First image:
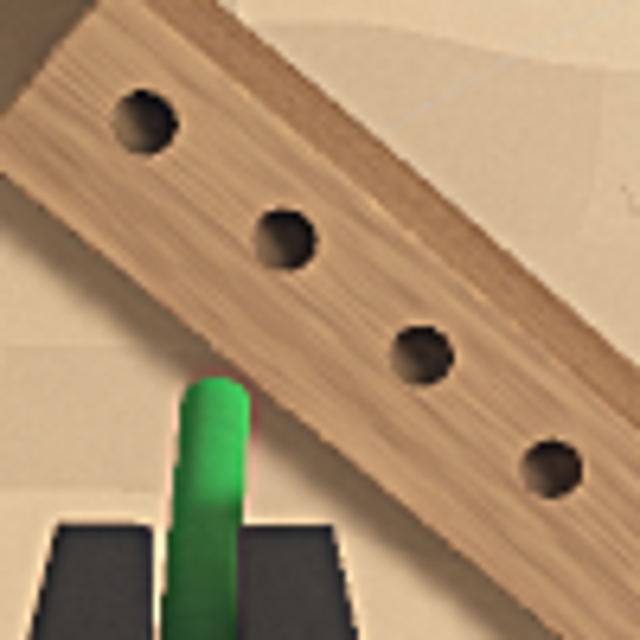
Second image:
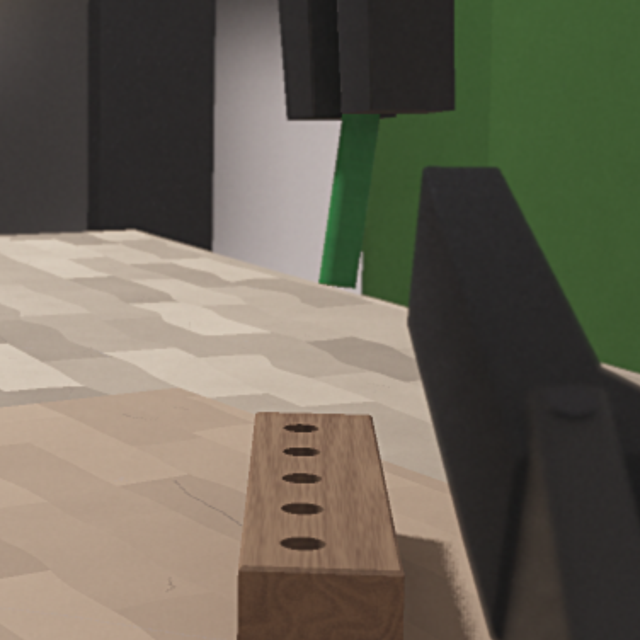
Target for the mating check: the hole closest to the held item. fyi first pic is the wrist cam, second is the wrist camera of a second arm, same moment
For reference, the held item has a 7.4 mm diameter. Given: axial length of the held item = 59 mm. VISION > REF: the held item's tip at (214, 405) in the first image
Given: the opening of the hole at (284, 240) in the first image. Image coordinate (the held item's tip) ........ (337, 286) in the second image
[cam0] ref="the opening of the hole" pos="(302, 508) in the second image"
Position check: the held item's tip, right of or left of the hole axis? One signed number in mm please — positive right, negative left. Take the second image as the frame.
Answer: 6
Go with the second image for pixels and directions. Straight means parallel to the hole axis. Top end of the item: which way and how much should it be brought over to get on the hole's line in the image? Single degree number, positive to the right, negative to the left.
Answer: -6.9°
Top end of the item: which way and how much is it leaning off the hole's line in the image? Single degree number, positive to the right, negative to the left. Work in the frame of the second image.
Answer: 6.9°
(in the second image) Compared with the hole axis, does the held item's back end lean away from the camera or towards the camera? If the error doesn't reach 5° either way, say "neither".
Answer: away
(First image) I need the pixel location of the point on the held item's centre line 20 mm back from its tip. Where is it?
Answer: (206, 520)
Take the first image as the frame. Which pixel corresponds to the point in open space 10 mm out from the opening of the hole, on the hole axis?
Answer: (277, 265)
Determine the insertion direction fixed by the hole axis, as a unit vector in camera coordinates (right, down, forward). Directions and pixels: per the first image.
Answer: [0.11, -0.46, 0.88]
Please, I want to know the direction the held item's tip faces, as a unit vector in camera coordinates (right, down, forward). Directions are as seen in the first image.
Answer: [0.04, -0.65, 0.76]
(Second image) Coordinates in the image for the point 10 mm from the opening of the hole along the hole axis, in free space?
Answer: (303, 459)
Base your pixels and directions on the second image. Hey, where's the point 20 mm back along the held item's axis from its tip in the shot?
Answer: (351, 185)
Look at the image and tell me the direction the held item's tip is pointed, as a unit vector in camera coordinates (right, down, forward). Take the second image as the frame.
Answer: [-0.15, 0.99, -0.08]
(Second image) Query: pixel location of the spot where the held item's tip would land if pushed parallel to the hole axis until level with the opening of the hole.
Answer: (332, 509)
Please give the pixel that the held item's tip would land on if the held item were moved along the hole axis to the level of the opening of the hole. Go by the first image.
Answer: (256, 274)
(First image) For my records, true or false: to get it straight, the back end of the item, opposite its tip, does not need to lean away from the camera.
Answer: True
